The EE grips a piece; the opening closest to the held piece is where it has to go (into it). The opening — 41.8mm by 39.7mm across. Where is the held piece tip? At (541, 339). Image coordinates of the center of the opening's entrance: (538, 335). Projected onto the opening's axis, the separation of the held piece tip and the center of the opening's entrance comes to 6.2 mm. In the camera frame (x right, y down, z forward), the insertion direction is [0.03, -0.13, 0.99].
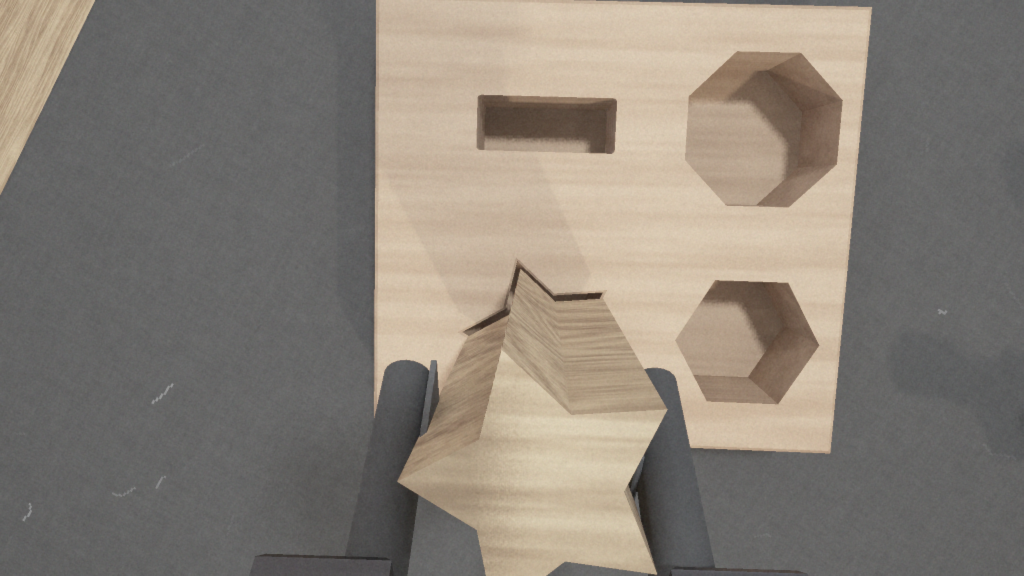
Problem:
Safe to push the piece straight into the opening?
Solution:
Not yet. Shift the piece 1 mm left. Then slide it straight in.
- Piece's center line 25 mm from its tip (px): (541, 360)
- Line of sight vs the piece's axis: 12 degrees
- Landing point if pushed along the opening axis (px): (541, 335)
